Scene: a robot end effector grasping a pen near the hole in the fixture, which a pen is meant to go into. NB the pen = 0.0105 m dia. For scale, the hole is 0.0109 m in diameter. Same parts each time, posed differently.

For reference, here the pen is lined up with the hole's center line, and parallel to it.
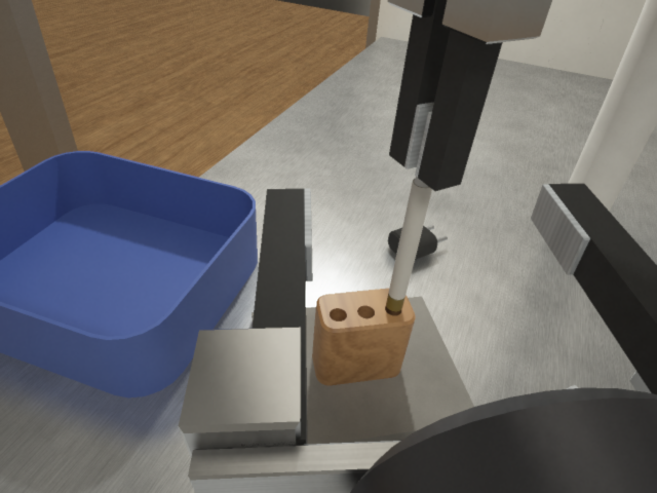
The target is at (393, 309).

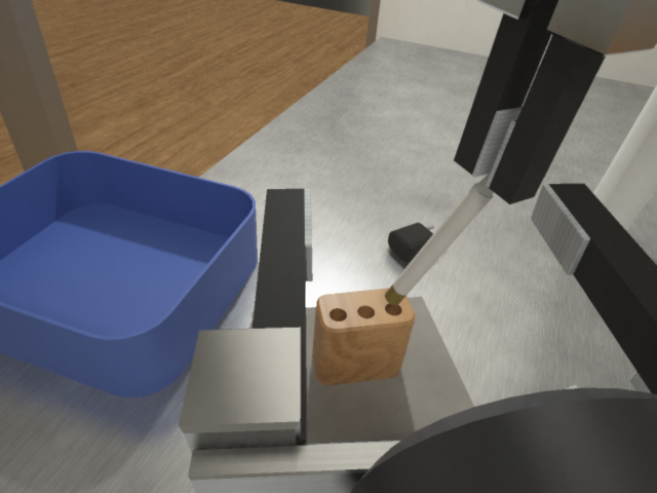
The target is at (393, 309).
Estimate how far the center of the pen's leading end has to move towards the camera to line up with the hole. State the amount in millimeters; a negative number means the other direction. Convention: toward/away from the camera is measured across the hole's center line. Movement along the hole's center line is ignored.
-4.8

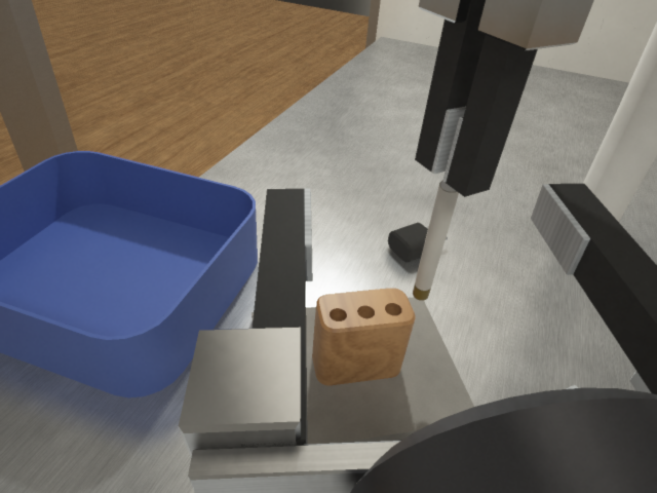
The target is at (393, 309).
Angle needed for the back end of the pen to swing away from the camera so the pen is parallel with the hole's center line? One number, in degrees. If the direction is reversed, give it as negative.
8
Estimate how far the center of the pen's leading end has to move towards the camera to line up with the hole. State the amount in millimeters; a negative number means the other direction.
15.4

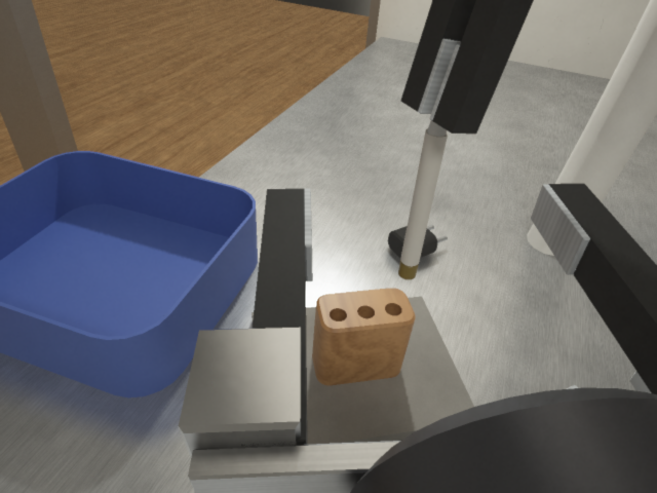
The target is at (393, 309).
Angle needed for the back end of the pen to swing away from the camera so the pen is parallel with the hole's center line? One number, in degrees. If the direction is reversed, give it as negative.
-1
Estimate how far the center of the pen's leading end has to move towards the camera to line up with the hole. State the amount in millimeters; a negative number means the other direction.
2.4

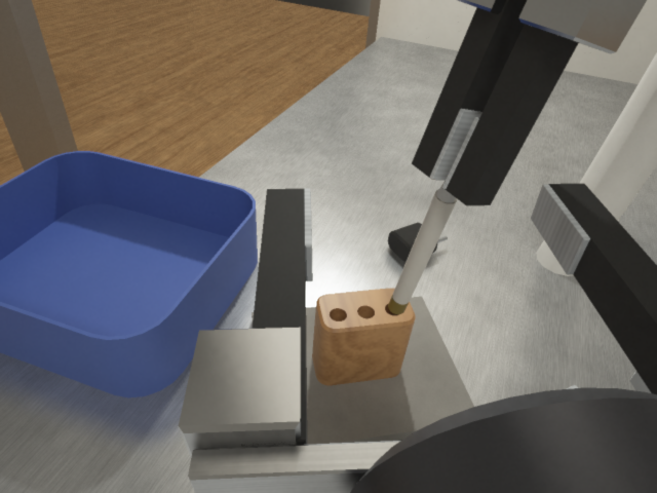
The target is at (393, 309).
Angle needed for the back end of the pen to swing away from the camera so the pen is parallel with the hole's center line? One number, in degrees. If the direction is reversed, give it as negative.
6
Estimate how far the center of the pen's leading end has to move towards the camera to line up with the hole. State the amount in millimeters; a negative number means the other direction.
-7.5

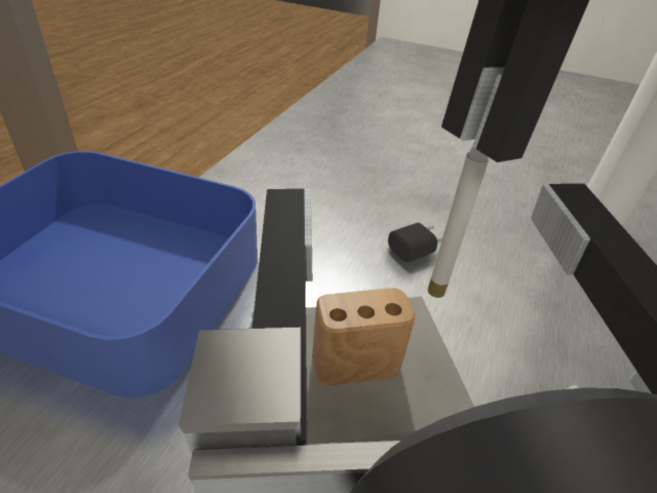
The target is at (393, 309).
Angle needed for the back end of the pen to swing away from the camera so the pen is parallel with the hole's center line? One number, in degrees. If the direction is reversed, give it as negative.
0

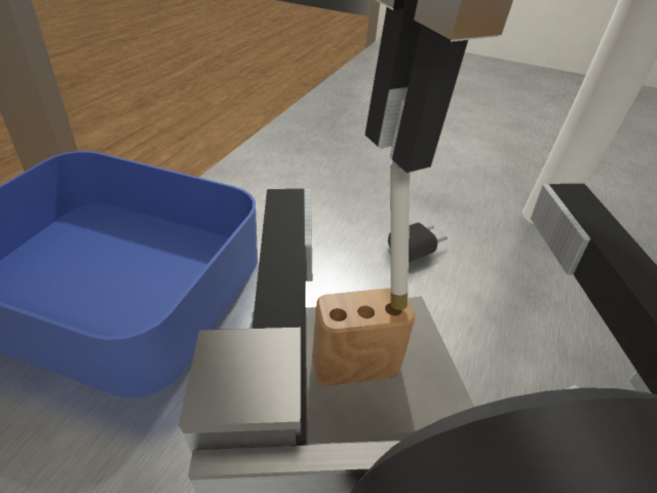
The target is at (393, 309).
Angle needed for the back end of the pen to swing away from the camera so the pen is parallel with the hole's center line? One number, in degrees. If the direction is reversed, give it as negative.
-11

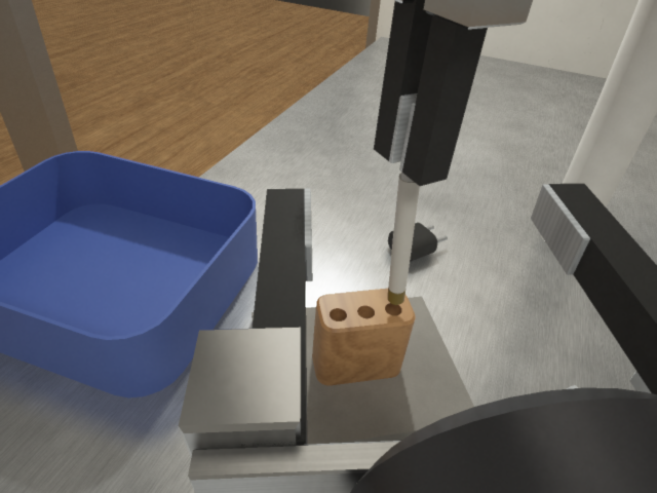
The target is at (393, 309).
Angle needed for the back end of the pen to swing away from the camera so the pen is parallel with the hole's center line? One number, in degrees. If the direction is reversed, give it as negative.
4
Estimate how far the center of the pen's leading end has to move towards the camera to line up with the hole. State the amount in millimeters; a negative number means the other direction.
0.0
